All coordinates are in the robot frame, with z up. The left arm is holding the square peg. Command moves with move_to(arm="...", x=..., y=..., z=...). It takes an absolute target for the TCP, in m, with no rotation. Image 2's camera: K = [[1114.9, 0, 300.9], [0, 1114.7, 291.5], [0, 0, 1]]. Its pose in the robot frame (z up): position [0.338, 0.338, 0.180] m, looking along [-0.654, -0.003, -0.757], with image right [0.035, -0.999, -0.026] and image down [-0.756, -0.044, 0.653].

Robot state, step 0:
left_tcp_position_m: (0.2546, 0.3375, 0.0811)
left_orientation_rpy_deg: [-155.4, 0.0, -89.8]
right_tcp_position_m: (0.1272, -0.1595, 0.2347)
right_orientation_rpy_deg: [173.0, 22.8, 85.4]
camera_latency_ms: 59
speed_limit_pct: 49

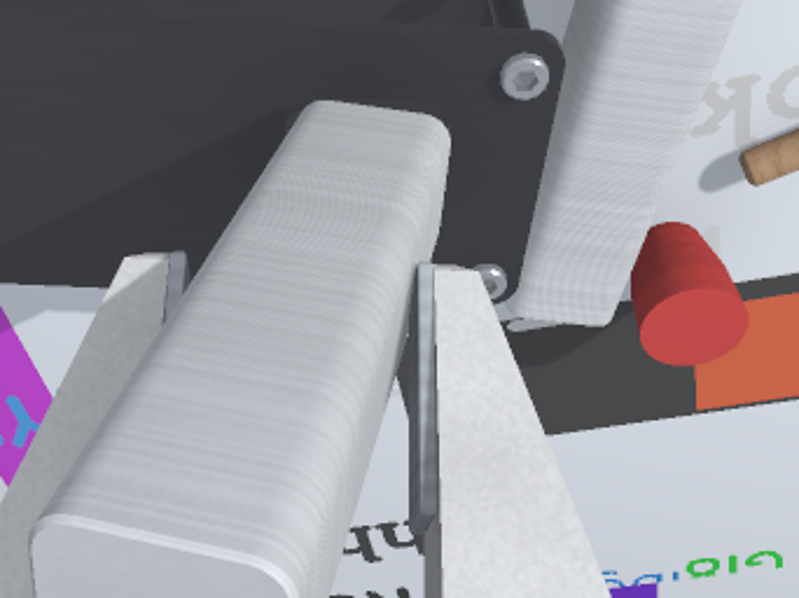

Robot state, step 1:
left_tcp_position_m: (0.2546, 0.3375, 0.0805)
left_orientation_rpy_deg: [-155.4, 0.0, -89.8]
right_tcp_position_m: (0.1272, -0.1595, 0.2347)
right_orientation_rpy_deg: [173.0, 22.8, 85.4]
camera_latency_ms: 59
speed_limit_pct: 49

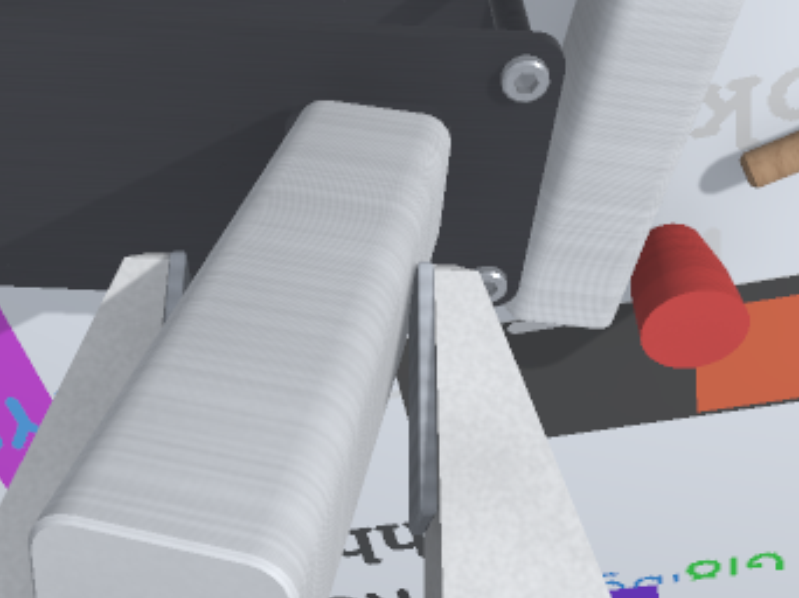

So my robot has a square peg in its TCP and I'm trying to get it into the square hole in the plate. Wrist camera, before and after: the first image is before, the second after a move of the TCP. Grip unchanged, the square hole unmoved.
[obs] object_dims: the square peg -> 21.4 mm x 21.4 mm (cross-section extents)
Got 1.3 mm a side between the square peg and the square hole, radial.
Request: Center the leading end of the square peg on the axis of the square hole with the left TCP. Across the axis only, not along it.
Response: move_to(arm="left", x=0.2506, y=0.3379, z=0.0805)

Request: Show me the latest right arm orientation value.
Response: [173.0, 22.8, 85.4]
